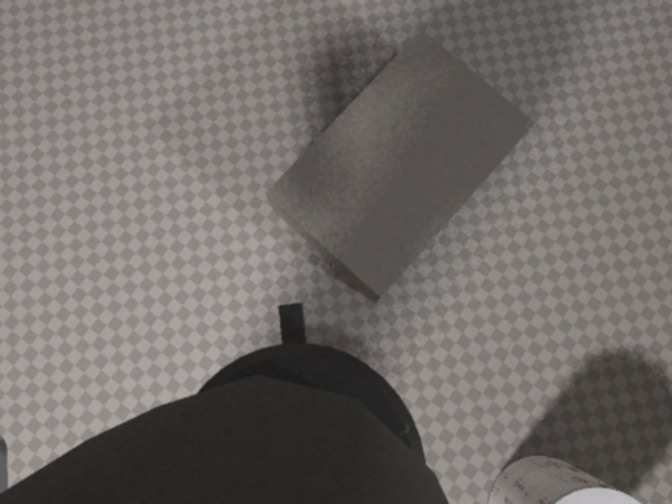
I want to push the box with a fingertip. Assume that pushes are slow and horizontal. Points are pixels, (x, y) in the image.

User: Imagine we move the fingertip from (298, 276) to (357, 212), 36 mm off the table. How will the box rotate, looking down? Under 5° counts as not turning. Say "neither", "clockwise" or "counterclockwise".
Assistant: neither
